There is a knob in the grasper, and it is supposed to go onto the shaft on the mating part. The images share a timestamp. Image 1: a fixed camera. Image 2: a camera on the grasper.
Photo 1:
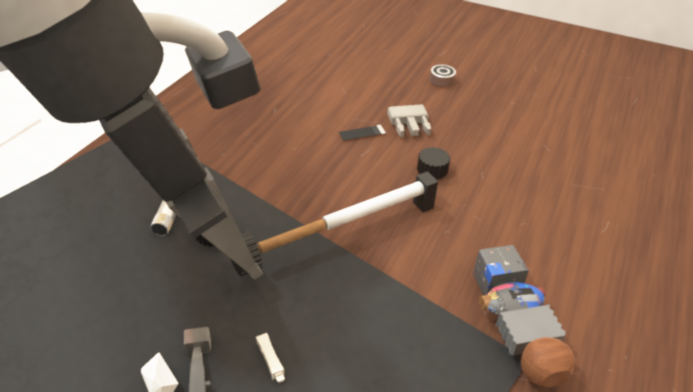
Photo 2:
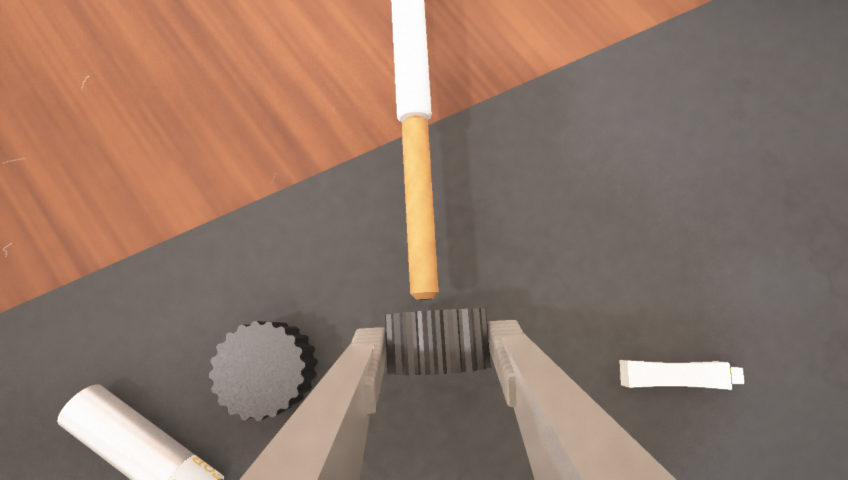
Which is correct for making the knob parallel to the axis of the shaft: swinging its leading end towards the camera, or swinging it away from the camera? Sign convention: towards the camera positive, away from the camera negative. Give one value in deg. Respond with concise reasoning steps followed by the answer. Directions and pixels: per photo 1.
If it were straight, the knob would be seen about 77° from end-on
It's seen about 77° from end-on
Its tail end leans 77 - 77 = 0°
=> 0

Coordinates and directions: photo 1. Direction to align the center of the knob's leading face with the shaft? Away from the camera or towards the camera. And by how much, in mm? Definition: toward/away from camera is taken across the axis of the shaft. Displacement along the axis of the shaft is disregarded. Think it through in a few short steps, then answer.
Photo 1: leading end at (254, 250), shaft at (257, 248)
Photo 2: leading end at (435, 312), shaft at (424, 299)
Let g be the gap along the axis, d the offset away from photo 1's camera, and s the offset downward in photo 1
s ≈ 0.0 mm
In photo 1 it looks 2.8 mm out along the axis: 0.97 g + 0.24 d = 2.8
In photo 2 it looks 2.6 mm across the axis (right is positive): -0.65 d + 0.76 s = 2.6
Solving: g = 3.9 mm, d = -4.0 mm
=> away, 4.0 mm

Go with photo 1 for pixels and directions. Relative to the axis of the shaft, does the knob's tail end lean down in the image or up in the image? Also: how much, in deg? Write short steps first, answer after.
Leading end at (254, 250)
10 mm back along its center line: (241, 255)
If it were straight, that would be at (241, 254)
The difference has a component of 0.0 px down in the image
At about 1.41 px/mm, that's 0.0 / 1.41 = 0.0 mm
Its tail end leans asin(0.0 / 10) = 0° that way
=> 0 degrees

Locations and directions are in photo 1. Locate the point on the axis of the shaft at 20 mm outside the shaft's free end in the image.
(232, 258)

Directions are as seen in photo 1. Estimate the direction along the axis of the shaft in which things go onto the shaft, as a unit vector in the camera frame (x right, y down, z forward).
[0.86, -0.31, 0.39]

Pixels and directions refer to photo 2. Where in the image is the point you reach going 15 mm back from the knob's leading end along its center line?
(438, 367)

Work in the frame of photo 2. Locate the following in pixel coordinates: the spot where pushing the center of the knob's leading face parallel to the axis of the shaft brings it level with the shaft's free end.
(434, 298)

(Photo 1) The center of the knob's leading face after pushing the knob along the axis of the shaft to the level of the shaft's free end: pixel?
(259, 248)
